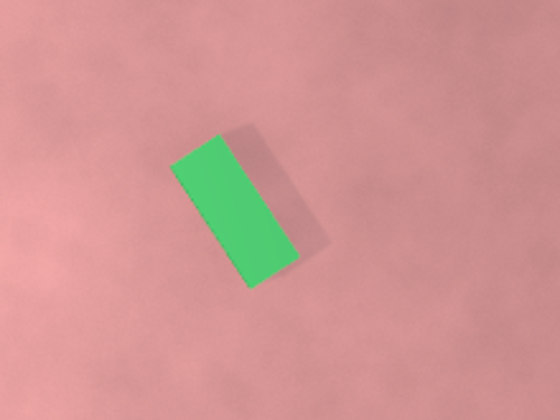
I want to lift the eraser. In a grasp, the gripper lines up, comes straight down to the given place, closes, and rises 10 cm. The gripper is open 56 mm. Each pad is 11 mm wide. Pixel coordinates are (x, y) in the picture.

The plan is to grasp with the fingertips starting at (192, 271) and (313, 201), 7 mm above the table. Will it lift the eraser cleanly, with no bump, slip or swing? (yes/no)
yes
